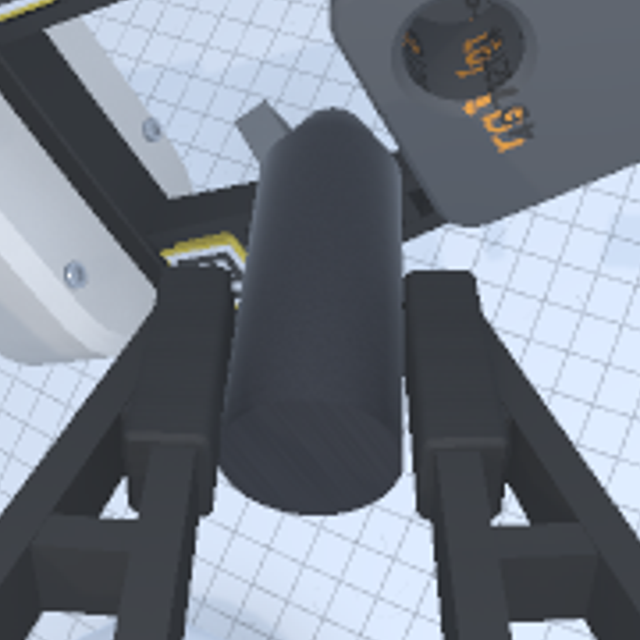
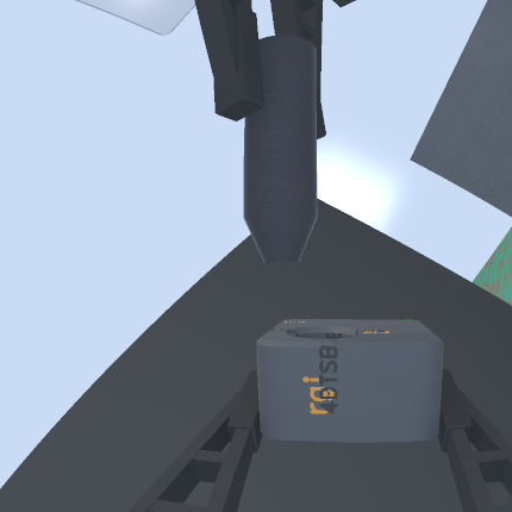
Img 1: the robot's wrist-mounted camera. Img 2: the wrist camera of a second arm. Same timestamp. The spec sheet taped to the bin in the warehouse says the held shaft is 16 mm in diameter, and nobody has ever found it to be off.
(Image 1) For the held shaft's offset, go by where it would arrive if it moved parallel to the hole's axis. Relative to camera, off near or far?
Near

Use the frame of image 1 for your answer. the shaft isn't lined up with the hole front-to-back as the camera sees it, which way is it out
forward, toward the camera

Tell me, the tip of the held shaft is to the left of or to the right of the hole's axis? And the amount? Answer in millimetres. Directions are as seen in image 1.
17 mm left

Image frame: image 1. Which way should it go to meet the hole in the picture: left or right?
Right

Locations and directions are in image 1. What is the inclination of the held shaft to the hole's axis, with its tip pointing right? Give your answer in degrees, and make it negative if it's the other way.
2
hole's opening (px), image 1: (464, 55)
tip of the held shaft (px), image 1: (333, 134)
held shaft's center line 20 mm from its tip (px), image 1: (325, 243)
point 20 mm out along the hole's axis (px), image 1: (480, 145)
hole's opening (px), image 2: (323, 331)
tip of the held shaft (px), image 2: (281, 261)
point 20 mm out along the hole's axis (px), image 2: (323, 253)
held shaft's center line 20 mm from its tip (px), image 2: (280, 170)
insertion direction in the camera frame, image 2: [0.00, 1.00, 0.05]
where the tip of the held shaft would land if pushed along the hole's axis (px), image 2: (282, 342)
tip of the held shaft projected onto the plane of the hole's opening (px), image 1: (333, 56)

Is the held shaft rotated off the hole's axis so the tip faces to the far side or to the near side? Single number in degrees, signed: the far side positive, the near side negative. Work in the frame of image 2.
2

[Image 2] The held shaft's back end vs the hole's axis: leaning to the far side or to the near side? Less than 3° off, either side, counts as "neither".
neither
